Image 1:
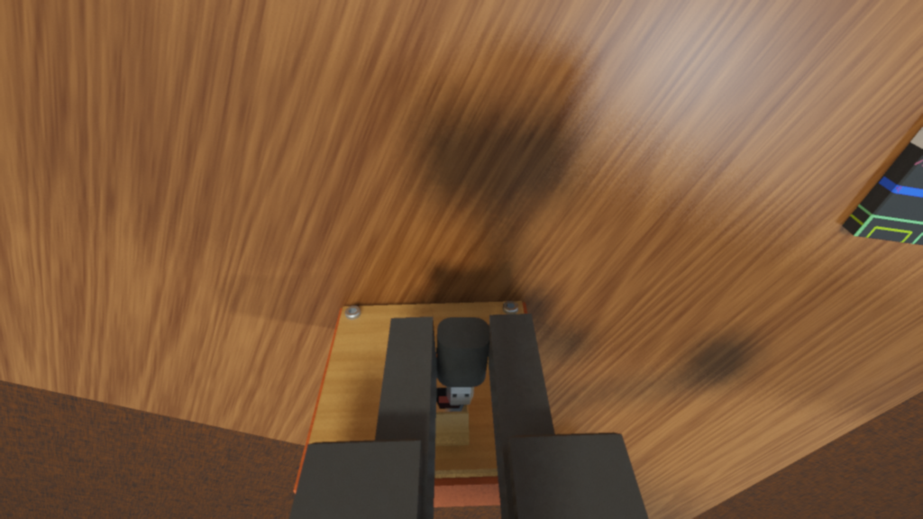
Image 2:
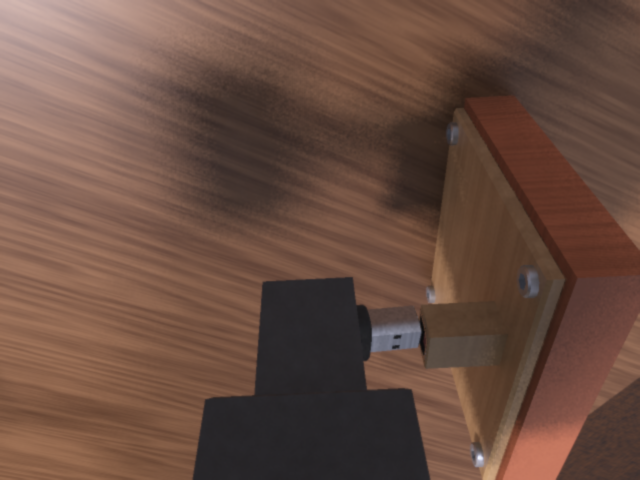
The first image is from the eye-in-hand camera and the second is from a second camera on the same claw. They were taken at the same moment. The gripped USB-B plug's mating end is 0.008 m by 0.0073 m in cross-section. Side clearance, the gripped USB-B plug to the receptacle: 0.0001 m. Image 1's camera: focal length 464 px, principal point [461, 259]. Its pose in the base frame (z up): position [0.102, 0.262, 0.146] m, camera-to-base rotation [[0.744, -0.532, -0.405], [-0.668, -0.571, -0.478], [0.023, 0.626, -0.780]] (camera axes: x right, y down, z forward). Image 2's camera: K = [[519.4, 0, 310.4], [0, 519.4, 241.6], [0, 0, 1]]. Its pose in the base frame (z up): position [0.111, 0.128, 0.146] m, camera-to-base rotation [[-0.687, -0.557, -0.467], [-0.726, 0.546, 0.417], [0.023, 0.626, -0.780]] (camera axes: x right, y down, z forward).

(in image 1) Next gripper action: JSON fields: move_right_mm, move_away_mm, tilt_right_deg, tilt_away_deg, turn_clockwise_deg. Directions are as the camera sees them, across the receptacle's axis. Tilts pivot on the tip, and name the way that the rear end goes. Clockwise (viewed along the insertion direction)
{"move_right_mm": -3.2, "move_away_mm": 0.1, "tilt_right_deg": -3, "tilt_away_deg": 6, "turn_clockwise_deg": 0}
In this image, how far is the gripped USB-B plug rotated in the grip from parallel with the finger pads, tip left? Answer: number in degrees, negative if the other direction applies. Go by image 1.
3
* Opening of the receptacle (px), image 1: [449, 397]
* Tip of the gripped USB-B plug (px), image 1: [459, 393]
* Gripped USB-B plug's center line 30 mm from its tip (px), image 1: [463, 334]
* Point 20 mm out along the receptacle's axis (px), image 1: [446, 354]
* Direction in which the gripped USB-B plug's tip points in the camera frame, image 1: [-0.03, 0.71, 0.70]
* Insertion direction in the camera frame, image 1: [0.02, 0.78, 0.63]
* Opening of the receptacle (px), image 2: [422, 336]
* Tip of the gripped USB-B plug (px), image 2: [416, 327]
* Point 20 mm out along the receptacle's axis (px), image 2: [340, 340]
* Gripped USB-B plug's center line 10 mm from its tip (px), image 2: [375, 331]
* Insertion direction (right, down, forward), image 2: [1.00, -0.05, -0.01]
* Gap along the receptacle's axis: 1.8 mm
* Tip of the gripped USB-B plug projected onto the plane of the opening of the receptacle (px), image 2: [423, 327]
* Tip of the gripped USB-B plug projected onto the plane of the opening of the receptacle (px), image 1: [459, 397]
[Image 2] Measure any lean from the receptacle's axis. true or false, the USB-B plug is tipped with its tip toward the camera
false
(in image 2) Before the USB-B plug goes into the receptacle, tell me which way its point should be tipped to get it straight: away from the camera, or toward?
Toward
